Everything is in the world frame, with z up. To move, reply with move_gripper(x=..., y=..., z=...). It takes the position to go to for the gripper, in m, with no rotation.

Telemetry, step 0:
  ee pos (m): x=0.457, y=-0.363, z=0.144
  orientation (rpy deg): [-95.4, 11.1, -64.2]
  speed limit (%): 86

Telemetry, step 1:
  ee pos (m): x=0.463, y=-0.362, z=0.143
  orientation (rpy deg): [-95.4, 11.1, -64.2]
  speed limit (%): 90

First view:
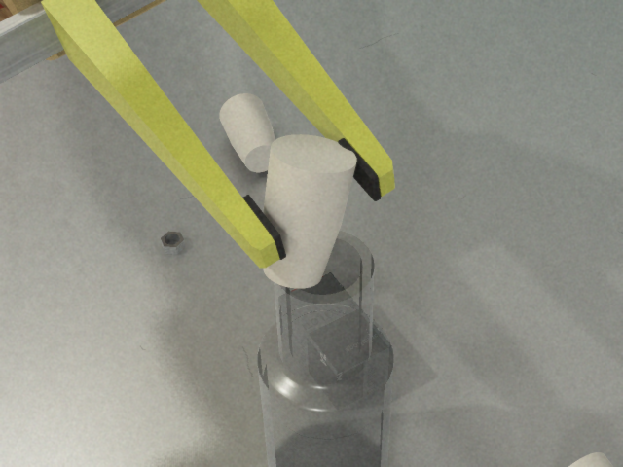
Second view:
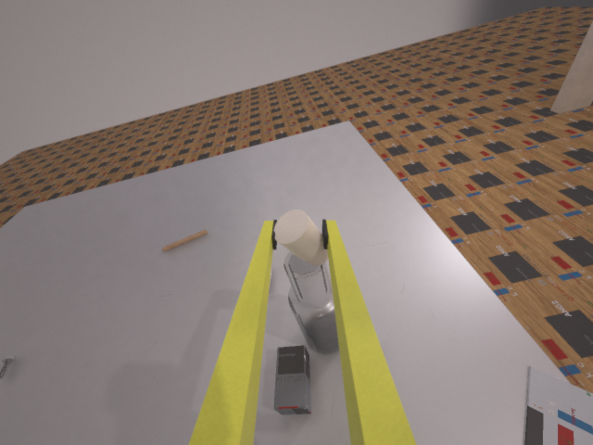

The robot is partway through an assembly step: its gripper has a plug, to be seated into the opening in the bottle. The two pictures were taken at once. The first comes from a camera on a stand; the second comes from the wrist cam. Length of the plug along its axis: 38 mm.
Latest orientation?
[-95.4, 11.1, -64.2]
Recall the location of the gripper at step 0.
x=0.457, y=-0.363, z=0.144
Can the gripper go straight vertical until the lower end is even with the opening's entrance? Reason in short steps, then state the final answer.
Now at x=0.463, y=-0.362, z=0.143
Move by x=0.000, y=0.000, z=-0.004
x: 0.463 + 0.000 = 0.463
y: -0.362 + 0.000 = -0.362
z: 0.143 - 0.004 = 0.139
Answer: move_gripper(x=0.463, y=-0.362, z=0.139)
